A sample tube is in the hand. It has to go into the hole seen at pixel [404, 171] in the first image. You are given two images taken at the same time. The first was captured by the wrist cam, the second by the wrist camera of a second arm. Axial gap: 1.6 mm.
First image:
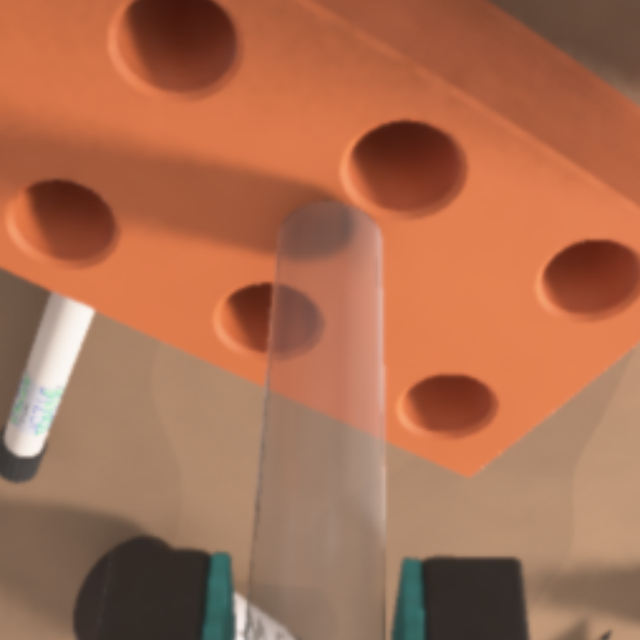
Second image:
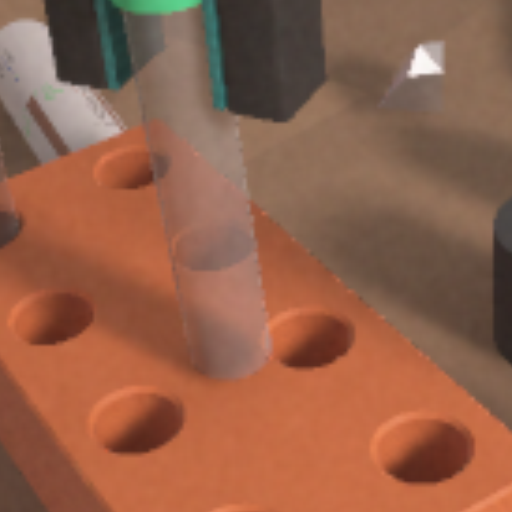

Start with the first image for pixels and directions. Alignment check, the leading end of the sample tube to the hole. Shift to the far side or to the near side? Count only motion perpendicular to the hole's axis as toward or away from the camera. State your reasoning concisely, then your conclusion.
The first image: tip at [329, 236], hole at [404, 171]
The second image: tip at [231, 354], hole at [307, 336]
Let g be the gap along the axis, d the offset away from the first image's camera, and s the offset to the right in the first image
s ≈ -10.5 mm
In the first image it looks 8.6 mm out along the axis: 0.59 g + 0.8 d + 0.05 s = 8.6
In the second image it looks -1.7 mm out along the axis: 0.76 g - 0.59 d - 0.29 s = -1.7
Solving: g = 1.7 mm, d = 10.2 mm
Final answer: near side
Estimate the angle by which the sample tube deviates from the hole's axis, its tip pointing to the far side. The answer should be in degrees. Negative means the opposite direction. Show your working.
If it were straight, the sample tube would be seen about 40° from end-on
It's seen about 41° from end-on
Its back end leans 41 - 40 = 1° to the far side, so its tip points to the near side
Final answer: -1
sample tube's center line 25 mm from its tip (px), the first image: [325, 369]
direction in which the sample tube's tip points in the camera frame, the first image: [0.04, -0.73, 0.68]
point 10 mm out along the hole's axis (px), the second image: [303, 294]
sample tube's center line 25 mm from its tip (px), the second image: [212, 246]
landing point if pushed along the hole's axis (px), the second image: [232, 361]
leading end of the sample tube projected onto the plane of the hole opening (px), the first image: [329, 229]
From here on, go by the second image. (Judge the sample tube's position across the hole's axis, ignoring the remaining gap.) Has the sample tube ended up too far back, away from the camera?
No
